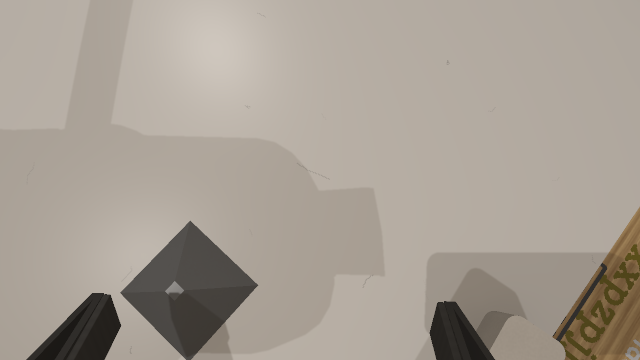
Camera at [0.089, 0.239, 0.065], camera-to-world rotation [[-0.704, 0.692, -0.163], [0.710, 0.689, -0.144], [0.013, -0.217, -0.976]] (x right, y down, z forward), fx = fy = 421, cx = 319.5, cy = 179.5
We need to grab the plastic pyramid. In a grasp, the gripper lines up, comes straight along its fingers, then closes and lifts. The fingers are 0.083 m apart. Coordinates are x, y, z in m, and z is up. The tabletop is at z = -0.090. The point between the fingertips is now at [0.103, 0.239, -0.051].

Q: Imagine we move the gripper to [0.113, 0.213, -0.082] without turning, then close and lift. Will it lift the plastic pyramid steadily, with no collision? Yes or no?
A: No
